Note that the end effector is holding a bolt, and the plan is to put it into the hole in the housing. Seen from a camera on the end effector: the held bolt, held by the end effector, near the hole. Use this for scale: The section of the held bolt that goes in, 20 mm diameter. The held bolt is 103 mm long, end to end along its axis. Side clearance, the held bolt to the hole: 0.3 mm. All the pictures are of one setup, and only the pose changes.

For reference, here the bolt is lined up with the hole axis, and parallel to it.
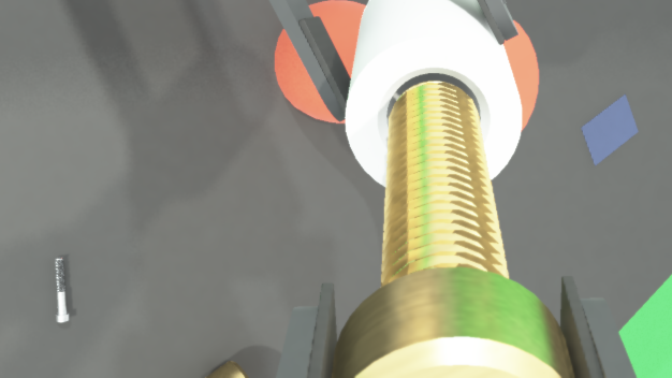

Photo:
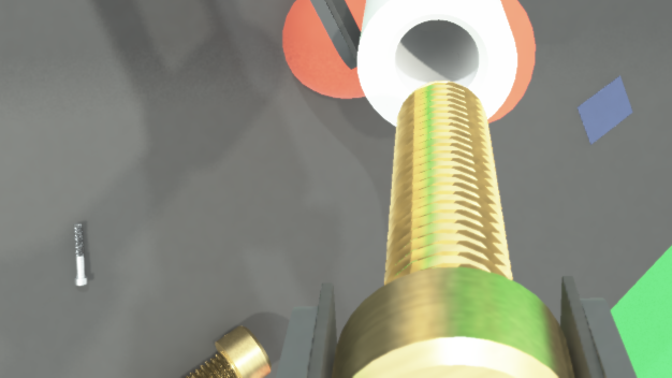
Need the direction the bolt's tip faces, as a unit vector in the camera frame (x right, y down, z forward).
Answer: [0.00, -0.35, 0.94]
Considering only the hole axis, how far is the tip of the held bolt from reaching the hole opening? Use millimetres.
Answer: 25.8 mm

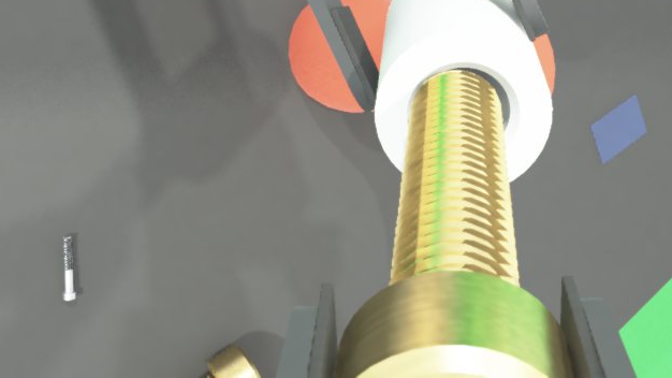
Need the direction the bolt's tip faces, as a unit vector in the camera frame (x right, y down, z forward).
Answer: [0.03, -0.38, 0.93]
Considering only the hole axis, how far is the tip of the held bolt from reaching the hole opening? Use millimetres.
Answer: 0.5 mm

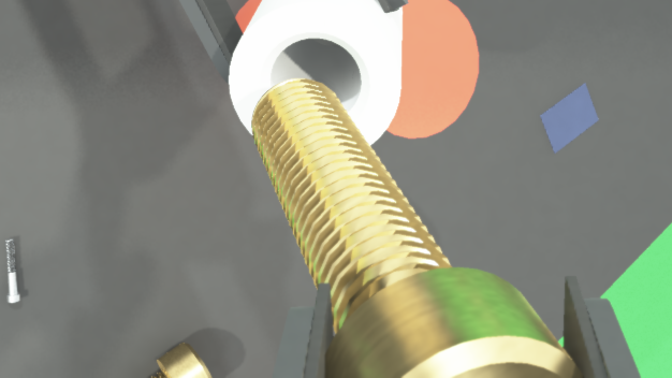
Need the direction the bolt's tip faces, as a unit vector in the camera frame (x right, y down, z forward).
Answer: [-0.33, -0.35, 0.87]
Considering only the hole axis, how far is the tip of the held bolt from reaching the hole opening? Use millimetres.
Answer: 14.3 mm

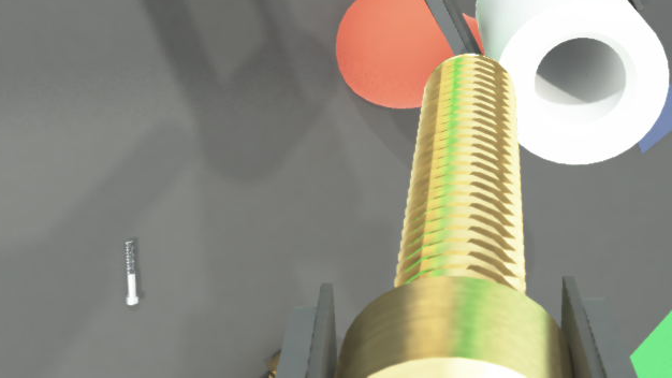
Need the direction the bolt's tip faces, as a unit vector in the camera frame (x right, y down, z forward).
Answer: [0.06, -0.42, 0.90]
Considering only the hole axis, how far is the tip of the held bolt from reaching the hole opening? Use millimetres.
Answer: 6.0 mm

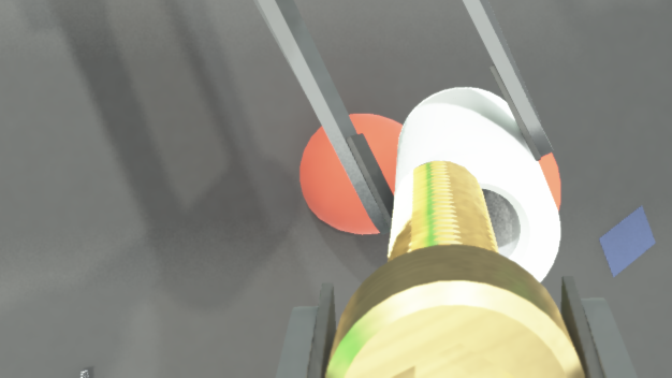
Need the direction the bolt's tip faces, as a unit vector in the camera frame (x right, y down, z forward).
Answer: [-0.01, -0.12, 0.99]
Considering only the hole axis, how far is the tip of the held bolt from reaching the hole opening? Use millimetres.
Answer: 4.8 mm

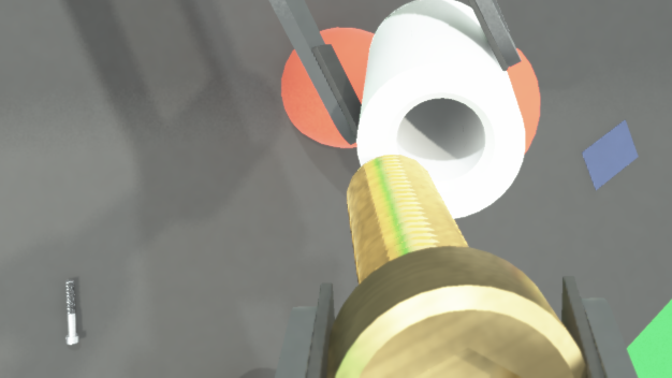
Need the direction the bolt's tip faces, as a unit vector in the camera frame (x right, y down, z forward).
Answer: [-0.12, -0.14, 0.98]
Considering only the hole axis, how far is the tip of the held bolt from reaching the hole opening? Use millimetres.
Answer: 10.5 mm

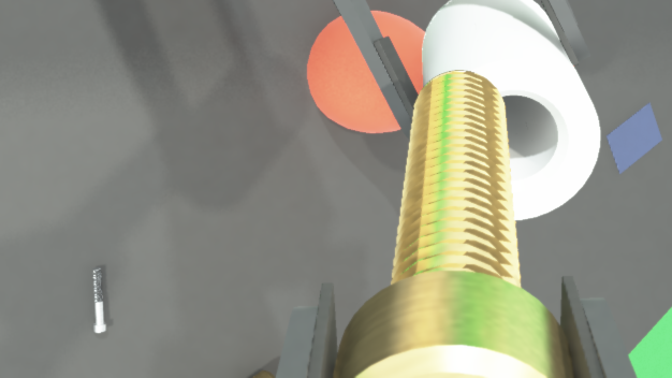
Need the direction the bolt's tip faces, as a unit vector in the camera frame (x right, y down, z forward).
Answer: [0.04, -0.38, 0.93]
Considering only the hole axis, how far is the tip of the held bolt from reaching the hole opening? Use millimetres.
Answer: 0.8 mm
